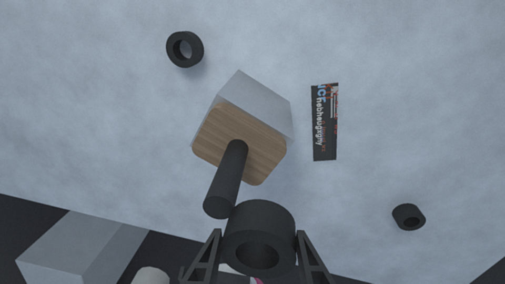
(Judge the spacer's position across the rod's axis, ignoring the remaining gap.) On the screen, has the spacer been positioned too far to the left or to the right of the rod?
It has been positioned too far to the right.
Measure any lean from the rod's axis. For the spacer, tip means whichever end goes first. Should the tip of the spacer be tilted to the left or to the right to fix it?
The tip should be tilted to the left.
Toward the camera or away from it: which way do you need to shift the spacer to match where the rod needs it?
Toward
